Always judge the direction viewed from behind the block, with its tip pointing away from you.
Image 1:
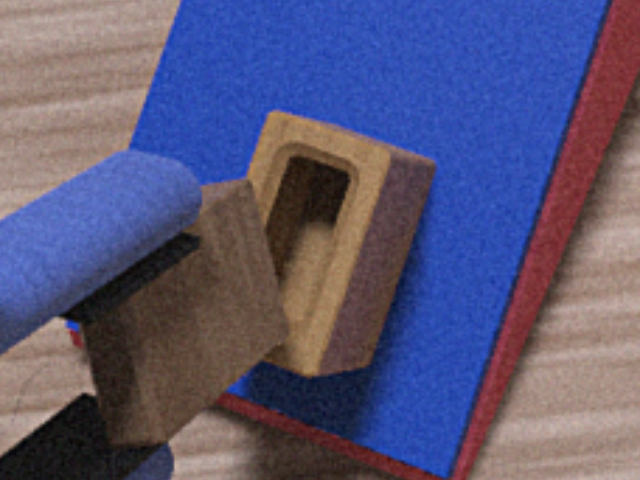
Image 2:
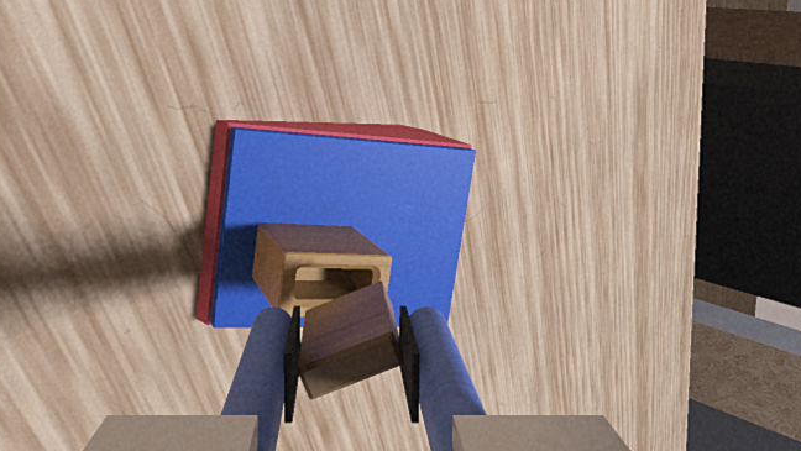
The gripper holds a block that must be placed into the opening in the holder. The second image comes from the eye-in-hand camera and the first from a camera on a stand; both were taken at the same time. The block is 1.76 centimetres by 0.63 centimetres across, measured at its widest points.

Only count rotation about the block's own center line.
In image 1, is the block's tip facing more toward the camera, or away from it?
Away

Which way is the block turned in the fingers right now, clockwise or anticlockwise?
Anticlockwise

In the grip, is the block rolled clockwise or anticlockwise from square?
Anticlockwise
